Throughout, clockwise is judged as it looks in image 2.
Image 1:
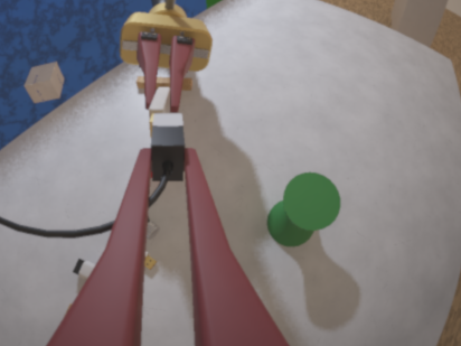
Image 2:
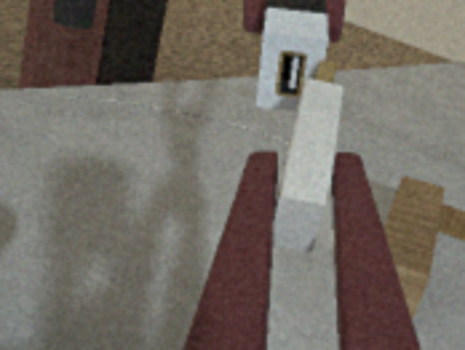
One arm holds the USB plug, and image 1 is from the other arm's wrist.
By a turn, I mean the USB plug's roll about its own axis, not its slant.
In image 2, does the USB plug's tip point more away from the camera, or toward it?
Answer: away
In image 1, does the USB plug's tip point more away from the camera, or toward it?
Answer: toward
